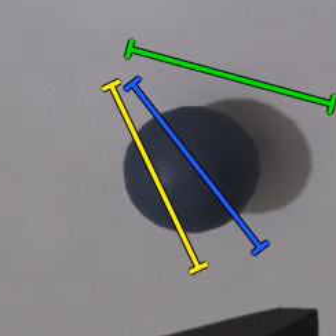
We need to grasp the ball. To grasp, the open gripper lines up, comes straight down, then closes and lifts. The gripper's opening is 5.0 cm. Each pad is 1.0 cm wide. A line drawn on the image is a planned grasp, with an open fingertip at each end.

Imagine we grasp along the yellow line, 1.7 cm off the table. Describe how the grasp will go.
It's held firmly, and lifts cleanly.
